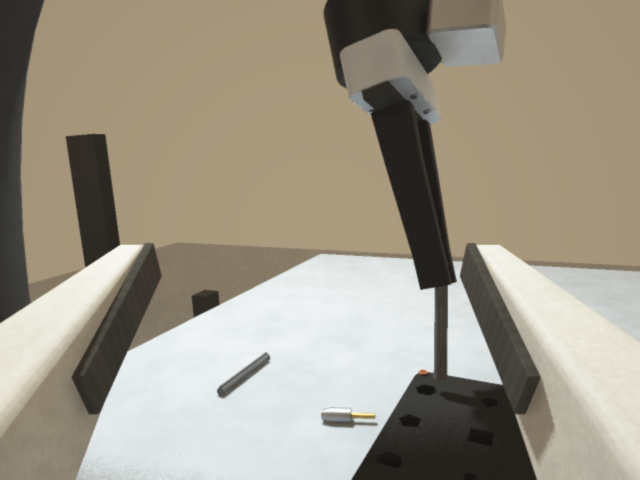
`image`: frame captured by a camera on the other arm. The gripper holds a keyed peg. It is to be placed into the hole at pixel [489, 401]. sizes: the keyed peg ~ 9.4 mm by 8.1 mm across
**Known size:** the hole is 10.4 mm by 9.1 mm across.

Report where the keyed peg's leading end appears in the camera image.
(440, 378)

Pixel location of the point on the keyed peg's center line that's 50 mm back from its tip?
(441, 297)

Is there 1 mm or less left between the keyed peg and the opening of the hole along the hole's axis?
No

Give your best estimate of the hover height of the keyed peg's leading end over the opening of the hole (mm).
9 mm

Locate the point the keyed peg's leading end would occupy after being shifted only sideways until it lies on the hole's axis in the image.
(490, 387)

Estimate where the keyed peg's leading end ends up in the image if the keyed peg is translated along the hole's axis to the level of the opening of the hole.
(440, 392)

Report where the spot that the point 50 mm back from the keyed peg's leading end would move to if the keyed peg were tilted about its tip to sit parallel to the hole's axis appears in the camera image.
(440, 301)

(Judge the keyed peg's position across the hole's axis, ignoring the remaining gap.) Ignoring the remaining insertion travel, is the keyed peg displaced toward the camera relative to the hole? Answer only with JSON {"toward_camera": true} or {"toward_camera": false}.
{"toward_camera": false}

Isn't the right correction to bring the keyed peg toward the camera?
Yes

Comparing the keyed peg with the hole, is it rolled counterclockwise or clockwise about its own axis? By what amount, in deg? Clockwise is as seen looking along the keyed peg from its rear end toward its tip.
Unclear from this view: somewhere between 12° clockwise and 17° counterclockwise. I'd look again from closer, or from another side.

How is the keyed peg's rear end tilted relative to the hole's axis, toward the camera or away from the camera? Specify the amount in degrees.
Away, 12°

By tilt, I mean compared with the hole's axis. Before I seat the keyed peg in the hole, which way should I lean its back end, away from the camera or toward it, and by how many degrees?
Toward the camera, by 12 degrees.
